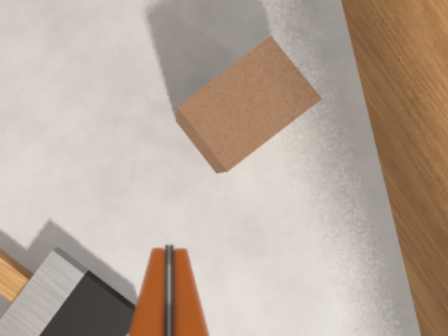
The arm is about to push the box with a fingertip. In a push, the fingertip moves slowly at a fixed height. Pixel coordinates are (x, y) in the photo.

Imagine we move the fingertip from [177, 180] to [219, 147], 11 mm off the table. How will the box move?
It slides, and turns counterclockwise by about 5° (seen from above).
